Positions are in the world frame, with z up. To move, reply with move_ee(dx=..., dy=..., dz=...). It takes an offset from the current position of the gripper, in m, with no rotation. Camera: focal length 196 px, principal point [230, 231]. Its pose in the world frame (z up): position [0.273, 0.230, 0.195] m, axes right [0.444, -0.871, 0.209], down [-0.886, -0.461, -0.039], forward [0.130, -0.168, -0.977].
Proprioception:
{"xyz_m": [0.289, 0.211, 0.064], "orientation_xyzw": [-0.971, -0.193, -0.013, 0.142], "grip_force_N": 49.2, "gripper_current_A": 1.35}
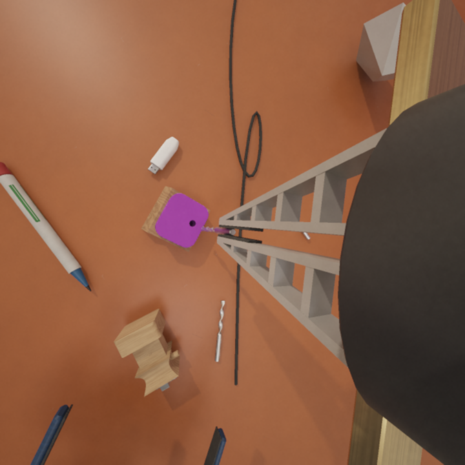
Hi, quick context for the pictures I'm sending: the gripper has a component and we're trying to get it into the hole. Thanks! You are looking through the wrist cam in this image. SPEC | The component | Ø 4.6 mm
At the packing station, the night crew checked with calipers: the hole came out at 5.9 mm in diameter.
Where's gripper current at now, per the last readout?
1.35 A
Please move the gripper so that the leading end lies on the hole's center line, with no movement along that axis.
move_ee(dx=0.000, dy=0.009, dz=0.002)
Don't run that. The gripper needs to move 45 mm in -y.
move_ee(dx=0.000, dy=-0.045, dz=0.000)
